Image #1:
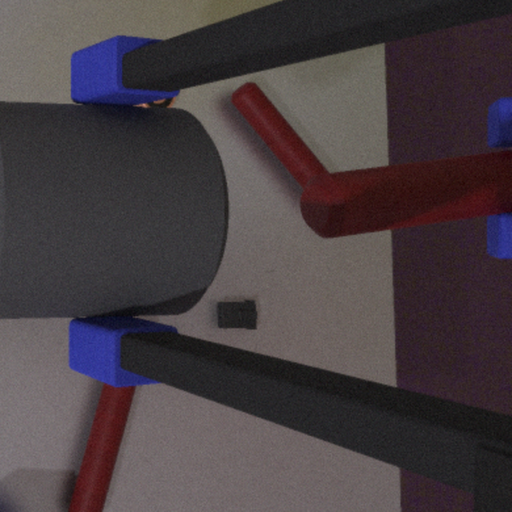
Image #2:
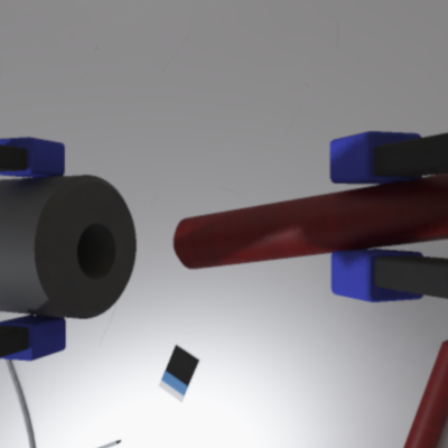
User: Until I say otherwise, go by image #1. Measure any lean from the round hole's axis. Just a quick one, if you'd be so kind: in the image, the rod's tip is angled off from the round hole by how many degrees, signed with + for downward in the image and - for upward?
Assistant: +7°
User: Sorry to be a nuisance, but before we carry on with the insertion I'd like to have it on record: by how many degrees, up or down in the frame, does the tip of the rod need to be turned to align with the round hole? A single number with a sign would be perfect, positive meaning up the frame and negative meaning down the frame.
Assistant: +7°
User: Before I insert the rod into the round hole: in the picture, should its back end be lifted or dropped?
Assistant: Dropped
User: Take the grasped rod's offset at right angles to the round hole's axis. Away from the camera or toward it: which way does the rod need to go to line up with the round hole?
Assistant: away
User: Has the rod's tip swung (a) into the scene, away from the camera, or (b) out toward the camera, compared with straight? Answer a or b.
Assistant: a
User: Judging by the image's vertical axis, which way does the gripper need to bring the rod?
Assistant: Down
